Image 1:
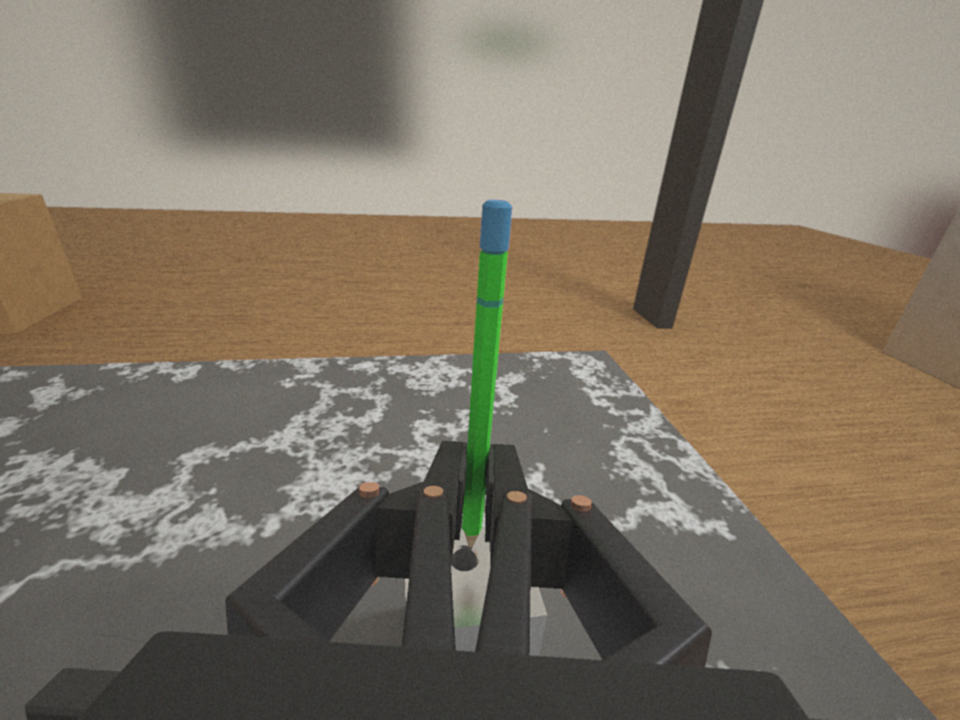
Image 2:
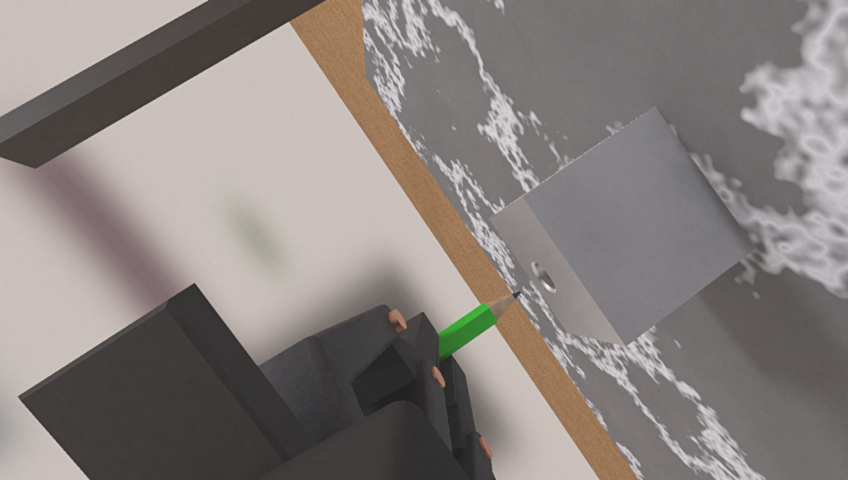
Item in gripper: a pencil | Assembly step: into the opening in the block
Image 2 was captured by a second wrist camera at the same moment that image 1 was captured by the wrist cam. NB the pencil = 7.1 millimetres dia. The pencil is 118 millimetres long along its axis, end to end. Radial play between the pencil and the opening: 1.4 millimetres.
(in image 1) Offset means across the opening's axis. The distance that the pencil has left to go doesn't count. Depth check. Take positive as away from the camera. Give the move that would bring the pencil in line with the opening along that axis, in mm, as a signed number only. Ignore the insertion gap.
+4.1
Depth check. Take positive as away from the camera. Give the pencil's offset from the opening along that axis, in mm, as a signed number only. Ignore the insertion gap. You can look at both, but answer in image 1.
-4.1
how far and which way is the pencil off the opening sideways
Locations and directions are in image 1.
2.1 mm right
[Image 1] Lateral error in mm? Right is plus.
2.1 mm
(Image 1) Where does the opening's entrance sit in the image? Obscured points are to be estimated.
[464, 558]
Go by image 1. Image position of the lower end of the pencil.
[470, 550]
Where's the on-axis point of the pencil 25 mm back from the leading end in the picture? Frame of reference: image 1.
[474, 498]
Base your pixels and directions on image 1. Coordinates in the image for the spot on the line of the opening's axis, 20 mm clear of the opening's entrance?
[466, 519]
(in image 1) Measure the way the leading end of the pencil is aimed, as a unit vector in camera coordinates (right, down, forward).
[-0.06, 0.89, 0.46]
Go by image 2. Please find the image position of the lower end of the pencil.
[520, 291]
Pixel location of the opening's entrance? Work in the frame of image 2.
[543, 277]
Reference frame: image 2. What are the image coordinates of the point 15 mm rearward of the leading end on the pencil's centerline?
[478, 320]
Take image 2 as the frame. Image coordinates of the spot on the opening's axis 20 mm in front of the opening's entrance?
[490, 314]
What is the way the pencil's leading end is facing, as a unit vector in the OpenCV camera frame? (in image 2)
[0.83, -0.54, 0.12]
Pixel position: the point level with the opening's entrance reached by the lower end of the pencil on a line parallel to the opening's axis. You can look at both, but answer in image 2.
[545, 273]
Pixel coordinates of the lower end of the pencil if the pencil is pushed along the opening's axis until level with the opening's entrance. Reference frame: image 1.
[469, 568]
